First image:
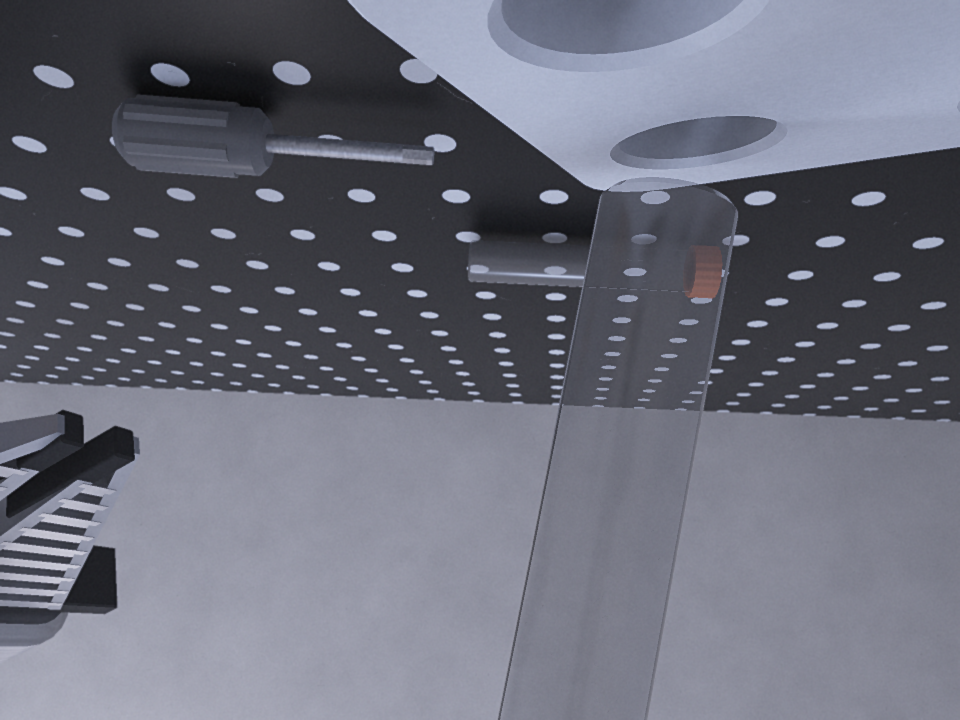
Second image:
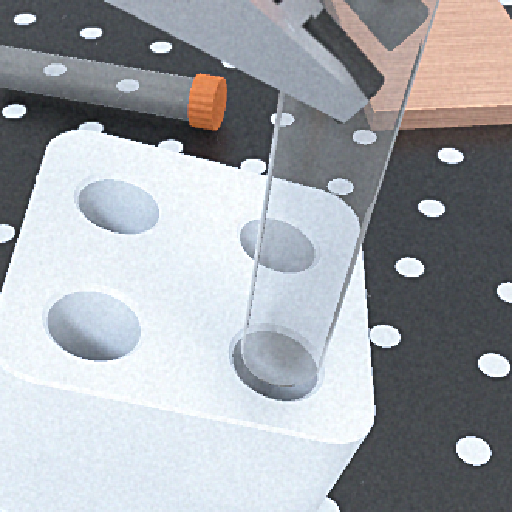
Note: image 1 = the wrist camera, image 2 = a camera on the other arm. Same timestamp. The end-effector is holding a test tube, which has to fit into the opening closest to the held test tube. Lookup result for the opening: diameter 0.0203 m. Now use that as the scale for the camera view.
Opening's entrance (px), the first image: (695, 145)
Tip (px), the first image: (668, 201)
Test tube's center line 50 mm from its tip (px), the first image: (598, 572)
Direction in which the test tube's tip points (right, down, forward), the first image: [0.20, -0.97, 0.09]
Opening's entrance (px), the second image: (277, 361)
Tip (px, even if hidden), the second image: (282, 351)
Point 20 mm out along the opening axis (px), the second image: (306, 300)
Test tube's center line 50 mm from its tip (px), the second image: (319, 196)
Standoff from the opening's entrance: 7 mm
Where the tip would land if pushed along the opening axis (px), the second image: (272, 372)
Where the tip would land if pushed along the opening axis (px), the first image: (666, 148)
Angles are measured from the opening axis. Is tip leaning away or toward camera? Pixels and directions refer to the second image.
away
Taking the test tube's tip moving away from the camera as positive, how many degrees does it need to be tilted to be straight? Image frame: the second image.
-14°
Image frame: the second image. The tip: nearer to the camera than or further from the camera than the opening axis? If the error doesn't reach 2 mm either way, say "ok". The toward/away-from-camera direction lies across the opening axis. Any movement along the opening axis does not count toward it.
Nearer
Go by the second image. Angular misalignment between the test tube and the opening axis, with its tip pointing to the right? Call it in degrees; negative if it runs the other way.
6
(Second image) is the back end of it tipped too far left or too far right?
left
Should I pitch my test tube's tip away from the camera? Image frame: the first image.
No.
